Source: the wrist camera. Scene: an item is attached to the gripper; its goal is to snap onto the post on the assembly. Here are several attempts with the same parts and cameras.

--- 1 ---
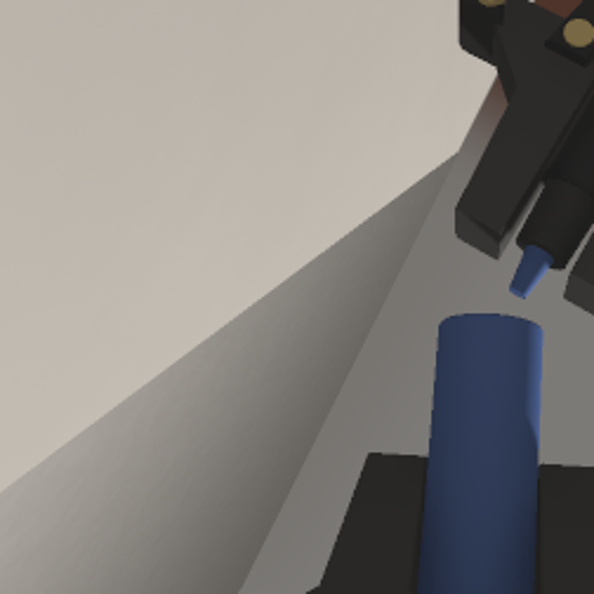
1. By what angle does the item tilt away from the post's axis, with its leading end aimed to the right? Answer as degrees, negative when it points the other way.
-27

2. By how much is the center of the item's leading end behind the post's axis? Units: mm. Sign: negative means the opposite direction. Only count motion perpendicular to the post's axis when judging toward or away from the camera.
-10.8

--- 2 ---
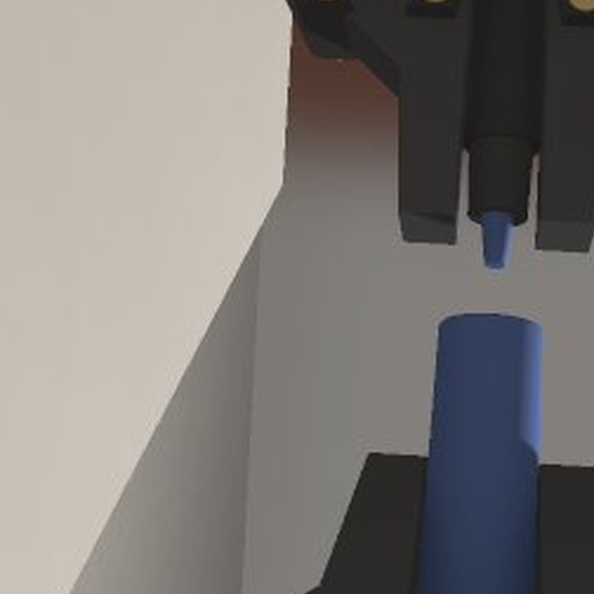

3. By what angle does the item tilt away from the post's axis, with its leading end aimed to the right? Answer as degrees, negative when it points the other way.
0

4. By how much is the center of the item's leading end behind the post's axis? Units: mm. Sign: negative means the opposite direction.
0.0

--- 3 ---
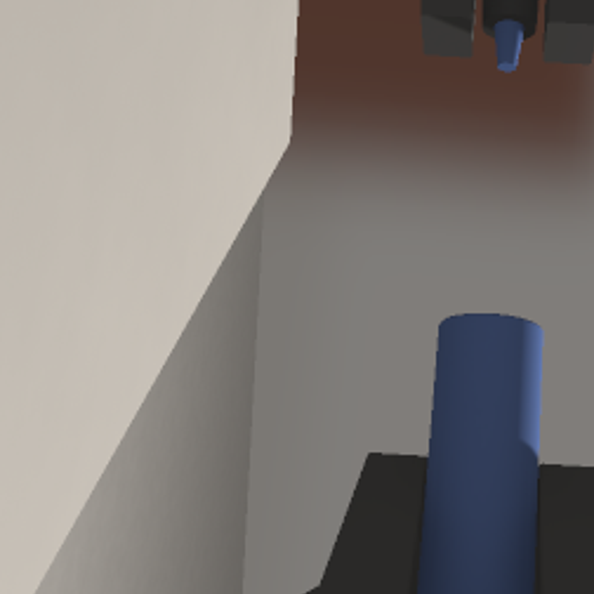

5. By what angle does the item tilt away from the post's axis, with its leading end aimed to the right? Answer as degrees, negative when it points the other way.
0

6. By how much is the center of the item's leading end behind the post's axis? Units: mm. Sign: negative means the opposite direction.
-1.6

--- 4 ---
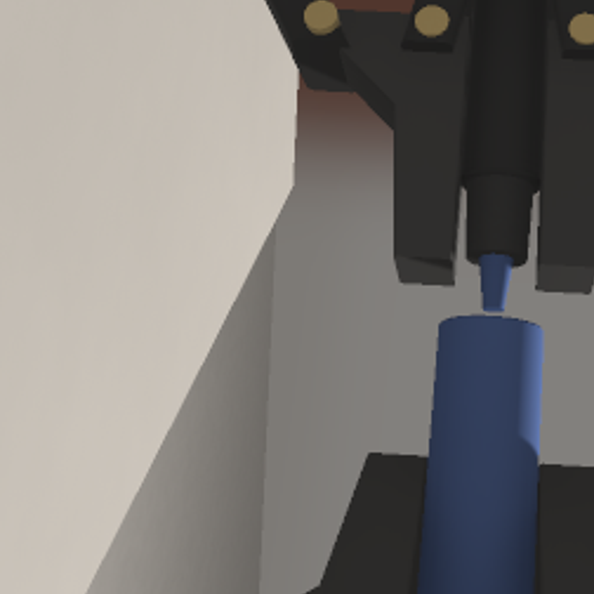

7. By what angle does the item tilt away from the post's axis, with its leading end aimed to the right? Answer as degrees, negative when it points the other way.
0

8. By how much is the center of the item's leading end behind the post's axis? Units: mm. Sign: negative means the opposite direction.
0.3

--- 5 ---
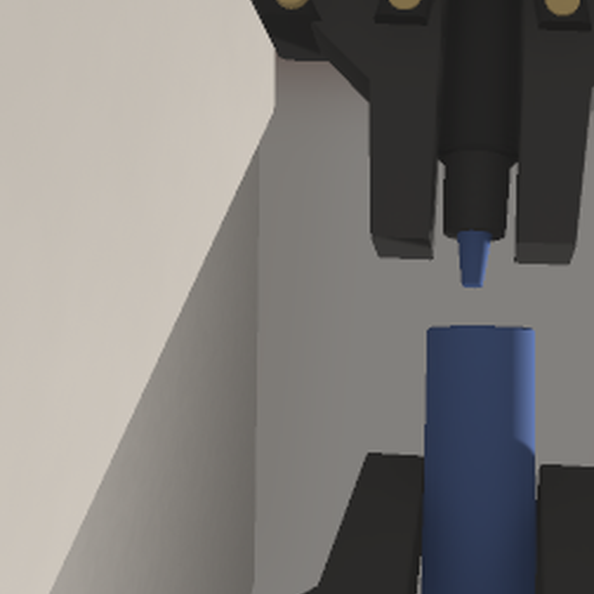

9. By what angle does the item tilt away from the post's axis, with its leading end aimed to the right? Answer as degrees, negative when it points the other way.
-2

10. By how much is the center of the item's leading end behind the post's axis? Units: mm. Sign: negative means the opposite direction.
-2.0

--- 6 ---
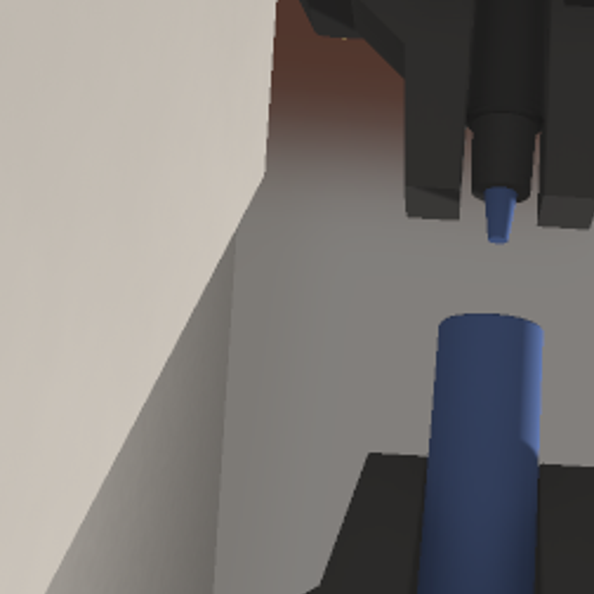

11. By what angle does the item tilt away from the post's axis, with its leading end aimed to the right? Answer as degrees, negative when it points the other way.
0

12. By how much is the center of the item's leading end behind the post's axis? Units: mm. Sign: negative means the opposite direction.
-0.2

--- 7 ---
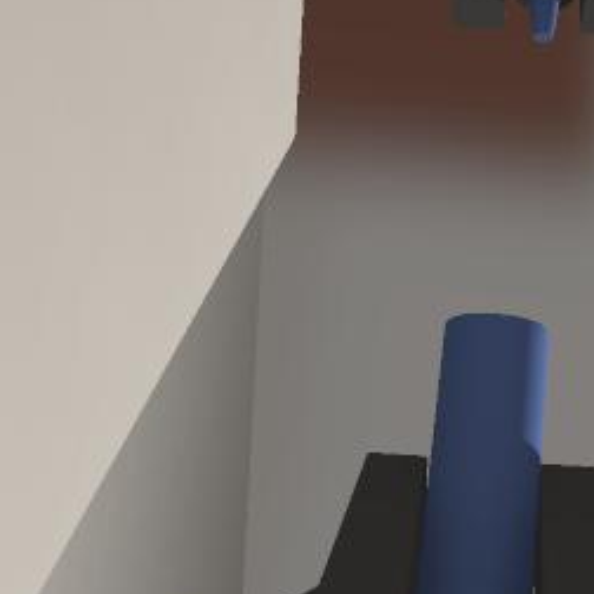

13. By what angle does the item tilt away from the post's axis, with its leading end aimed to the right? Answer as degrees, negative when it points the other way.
2

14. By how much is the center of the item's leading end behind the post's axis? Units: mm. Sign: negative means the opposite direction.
8.2

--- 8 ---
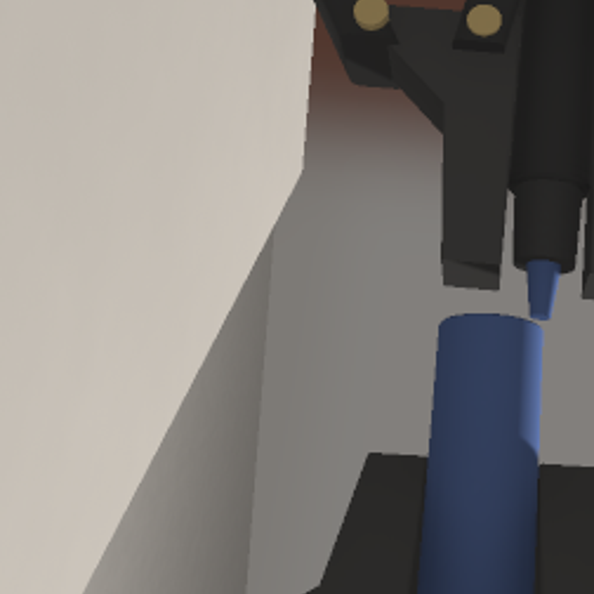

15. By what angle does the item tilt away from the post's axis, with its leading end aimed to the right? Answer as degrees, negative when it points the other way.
-2

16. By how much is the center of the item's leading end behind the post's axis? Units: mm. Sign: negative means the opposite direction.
3.2
